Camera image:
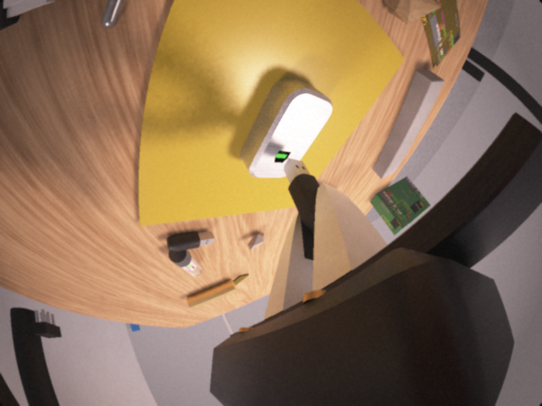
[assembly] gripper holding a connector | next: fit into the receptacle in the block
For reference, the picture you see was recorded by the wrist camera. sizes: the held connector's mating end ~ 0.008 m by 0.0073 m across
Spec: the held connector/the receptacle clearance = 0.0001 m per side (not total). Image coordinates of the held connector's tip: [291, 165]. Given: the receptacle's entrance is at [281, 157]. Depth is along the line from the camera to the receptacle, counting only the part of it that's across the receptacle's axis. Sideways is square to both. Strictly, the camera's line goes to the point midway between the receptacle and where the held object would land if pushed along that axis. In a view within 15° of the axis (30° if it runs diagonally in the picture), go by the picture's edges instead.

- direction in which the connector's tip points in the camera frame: [-0.28, -0.76, 0.58]
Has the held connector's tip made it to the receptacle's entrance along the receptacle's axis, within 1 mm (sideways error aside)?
no
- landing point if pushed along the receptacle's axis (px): [283, 154]
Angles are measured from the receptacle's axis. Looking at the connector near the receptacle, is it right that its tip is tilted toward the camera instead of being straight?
No
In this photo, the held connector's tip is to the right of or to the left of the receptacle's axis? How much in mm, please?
right, 2 mm
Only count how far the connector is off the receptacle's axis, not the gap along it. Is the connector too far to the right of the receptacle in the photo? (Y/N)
Y
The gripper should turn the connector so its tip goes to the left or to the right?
So the tip goes to the left.
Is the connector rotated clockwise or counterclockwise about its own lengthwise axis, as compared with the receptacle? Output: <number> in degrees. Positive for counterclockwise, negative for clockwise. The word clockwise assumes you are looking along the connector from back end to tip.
0
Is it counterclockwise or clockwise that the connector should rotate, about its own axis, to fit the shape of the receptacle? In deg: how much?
0°
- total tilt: 12°
